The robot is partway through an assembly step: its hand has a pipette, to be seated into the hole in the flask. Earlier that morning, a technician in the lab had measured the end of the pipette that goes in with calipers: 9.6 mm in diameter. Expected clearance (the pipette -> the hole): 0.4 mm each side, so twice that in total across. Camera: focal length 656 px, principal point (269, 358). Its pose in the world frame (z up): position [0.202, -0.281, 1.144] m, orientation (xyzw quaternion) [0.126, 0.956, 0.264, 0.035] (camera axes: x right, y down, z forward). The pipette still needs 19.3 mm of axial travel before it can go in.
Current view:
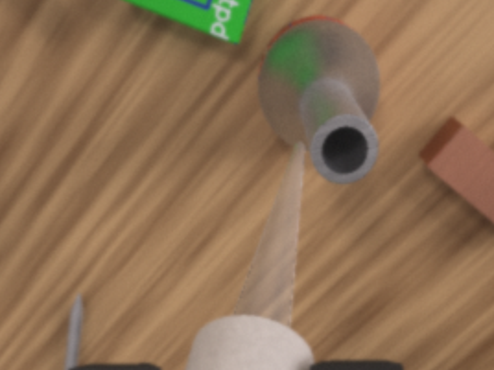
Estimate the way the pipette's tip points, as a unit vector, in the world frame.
[-0.23, -0.27, -0.94]
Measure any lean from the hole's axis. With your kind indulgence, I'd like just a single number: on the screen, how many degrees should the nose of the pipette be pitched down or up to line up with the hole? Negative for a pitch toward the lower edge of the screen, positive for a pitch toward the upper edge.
-18°
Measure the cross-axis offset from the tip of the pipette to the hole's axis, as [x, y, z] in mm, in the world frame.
[-9.2, 8.0, 0.0]
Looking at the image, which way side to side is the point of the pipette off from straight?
Right
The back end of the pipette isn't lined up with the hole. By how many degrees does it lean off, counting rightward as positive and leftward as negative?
-9°
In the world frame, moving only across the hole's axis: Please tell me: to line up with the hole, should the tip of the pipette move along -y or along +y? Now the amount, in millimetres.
8.0 mm +y
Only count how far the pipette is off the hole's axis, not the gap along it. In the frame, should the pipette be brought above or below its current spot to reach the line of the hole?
Below
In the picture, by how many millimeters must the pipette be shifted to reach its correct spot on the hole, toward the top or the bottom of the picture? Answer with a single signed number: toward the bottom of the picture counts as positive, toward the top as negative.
+5.3 mm
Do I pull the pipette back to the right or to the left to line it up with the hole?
right
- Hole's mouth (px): (344, 150)
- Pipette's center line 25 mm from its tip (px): (282, 226)
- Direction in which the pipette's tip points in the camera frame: [0.15, -0.75, 0.64]
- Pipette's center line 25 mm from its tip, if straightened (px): (306, 182)
